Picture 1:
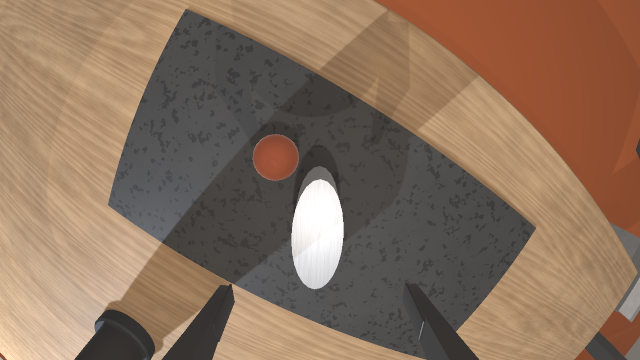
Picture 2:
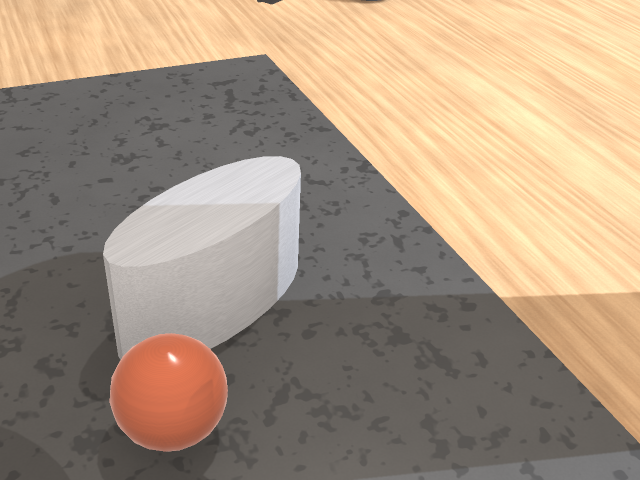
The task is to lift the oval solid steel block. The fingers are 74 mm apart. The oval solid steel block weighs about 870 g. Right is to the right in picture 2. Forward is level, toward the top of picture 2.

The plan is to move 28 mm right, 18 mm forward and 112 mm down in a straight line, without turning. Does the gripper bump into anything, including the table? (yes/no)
no
